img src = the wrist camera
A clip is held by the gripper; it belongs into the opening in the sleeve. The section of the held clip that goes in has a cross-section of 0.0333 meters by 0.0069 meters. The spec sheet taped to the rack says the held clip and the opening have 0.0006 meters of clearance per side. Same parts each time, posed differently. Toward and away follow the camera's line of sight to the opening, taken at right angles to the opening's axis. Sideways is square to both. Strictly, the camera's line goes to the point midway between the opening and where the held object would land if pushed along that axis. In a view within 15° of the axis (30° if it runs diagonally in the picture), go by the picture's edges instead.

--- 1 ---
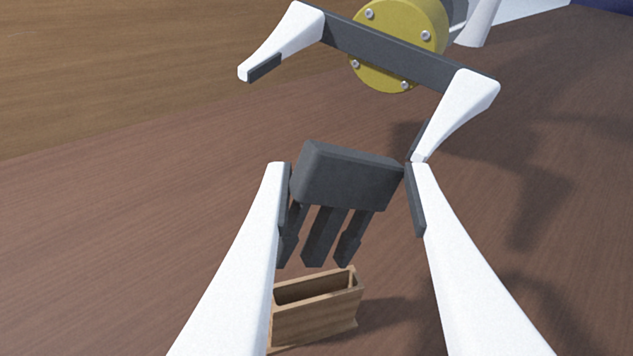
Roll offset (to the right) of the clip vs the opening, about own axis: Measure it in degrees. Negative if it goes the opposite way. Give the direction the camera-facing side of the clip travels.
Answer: 1

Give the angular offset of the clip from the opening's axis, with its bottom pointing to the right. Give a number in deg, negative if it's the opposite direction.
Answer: -12

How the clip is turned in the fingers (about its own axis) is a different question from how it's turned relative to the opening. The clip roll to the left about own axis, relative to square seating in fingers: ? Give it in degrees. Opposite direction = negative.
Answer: -26

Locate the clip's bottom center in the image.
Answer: (309, 262)

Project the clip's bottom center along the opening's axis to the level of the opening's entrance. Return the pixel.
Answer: (305, 285)

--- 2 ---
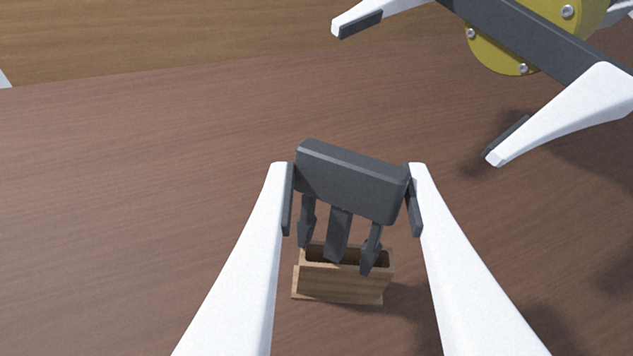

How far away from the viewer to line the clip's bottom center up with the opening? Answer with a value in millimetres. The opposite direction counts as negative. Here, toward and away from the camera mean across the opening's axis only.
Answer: 3.8

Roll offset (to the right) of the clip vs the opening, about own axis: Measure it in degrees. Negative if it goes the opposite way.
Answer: -26

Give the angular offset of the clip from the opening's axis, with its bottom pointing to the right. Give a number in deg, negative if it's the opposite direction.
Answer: 5

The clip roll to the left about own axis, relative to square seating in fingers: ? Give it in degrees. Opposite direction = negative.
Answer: 25

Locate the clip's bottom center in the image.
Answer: (334, 255)

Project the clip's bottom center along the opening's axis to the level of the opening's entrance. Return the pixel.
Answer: (333, 259)

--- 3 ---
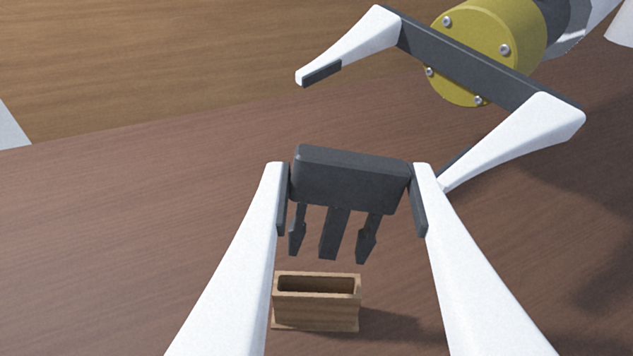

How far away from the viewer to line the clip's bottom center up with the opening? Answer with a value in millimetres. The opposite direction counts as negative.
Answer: -1.6

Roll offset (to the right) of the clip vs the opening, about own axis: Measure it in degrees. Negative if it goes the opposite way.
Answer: 0

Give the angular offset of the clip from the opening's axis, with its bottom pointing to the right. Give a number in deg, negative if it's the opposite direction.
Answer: -7

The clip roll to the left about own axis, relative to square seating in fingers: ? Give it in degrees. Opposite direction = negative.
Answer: -1

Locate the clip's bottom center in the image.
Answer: (326, 253)

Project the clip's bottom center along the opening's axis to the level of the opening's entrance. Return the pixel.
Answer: (323, 281)

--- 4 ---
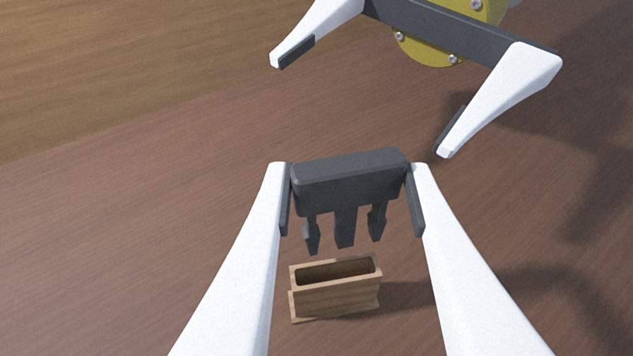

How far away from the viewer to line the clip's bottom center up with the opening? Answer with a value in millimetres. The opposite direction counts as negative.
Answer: -7.4

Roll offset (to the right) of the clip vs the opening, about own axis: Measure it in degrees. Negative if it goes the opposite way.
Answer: 3

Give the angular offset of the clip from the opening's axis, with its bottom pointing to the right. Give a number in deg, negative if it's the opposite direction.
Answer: 1

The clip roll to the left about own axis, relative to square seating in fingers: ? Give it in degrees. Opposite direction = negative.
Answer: -15

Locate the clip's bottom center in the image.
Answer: (343, 241)

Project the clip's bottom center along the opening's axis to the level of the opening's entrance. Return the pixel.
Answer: (341, 255)

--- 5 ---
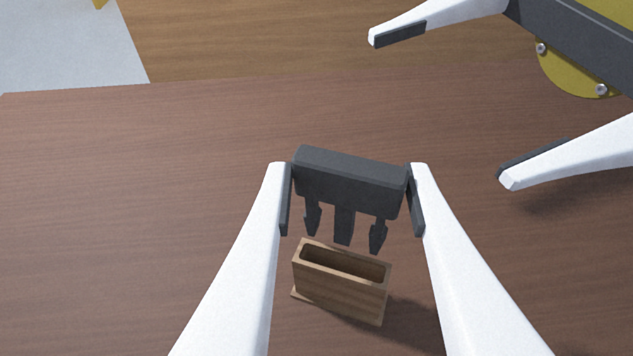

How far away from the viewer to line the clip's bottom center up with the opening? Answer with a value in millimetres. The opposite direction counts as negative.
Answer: -10.9

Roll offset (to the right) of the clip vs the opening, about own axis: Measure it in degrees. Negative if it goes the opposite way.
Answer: 0

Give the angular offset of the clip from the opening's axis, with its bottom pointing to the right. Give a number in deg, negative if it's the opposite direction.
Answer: 0

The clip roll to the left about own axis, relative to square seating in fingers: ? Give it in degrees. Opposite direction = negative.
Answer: 18

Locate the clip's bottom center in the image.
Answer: (343, 238)

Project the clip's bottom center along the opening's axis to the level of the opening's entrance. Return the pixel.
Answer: (343, 239)

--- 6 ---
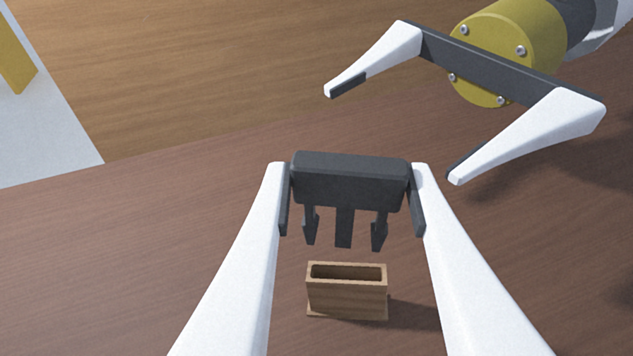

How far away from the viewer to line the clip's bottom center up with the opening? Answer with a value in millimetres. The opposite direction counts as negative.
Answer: 4.3

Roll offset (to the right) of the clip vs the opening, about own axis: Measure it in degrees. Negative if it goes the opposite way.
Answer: -2

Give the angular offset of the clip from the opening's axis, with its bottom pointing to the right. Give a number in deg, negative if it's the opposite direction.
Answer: -4

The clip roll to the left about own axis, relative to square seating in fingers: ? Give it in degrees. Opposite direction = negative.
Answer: 7

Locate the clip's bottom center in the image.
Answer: (343, 241)

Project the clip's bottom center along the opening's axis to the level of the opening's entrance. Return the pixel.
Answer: (344, 280)

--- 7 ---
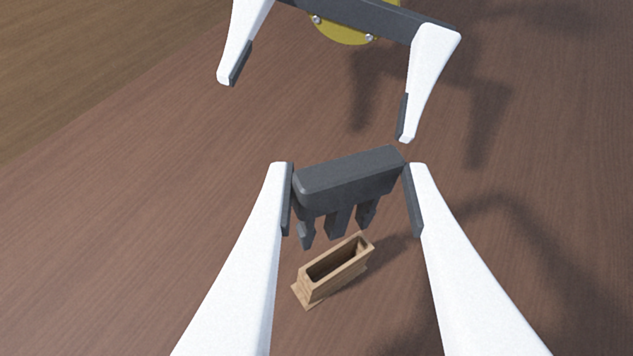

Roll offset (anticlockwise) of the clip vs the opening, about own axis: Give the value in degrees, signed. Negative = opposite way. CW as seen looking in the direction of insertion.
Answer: -12

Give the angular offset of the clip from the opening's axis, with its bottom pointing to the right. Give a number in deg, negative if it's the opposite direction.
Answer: 2

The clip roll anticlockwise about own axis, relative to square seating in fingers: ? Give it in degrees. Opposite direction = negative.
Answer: 24

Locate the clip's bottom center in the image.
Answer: (333, 232)

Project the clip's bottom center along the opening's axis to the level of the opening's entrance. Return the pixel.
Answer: (325, 256)

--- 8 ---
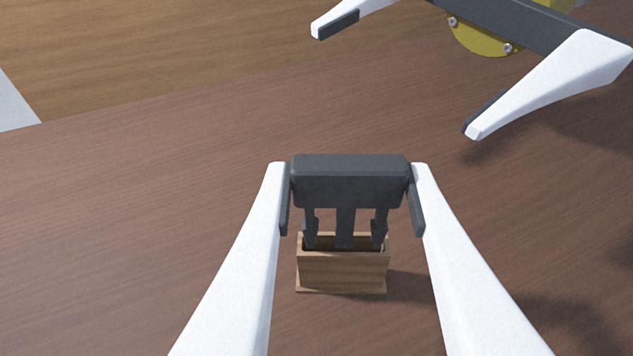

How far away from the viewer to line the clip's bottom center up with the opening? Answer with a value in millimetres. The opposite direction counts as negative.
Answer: 0.0

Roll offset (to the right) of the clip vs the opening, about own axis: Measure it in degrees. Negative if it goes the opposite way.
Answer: 0

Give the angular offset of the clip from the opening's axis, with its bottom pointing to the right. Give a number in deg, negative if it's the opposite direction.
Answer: 0

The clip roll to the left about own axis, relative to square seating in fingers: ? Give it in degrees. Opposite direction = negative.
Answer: 0

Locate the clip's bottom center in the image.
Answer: (343, 241)

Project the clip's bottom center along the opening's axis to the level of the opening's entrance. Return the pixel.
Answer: (343, 243)
